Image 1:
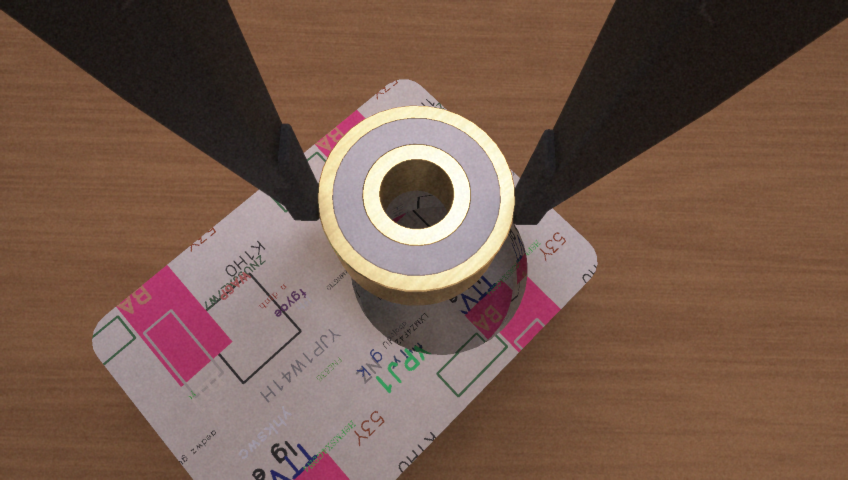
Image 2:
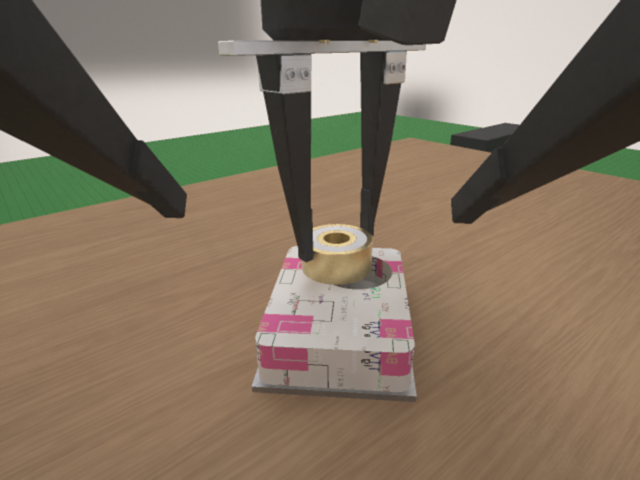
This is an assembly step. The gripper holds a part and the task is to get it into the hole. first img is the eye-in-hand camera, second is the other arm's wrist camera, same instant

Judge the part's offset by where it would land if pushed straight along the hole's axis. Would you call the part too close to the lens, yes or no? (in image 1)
No
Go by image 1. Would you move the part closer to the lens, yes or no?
Yes
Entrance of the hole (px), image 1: (439, 264)
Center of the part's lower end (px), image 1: (416, 220)
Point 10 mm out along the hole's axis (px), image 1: (441, 255)
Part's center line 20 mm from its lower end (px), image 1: (416, 194)
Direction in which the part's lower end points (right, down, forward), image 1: [-0.02, 0.27, 0.96]
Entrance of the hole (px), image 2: (356, 270)
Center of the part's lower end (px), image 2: (336, 266)
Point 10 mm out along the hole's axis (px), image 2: (356, 256)
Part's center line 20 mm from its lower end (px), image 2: (336, 239)
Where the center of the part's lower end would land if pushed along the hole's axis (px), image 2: (336, 266)
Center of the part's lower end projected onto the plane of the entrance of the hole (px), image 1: (416, 221)
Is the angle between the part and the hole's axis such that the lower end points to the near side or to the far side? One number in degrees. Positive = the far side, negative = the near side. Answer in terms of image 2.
0
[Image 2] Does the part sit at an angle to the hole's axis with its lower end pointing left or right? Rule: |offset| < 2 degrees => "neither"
neither
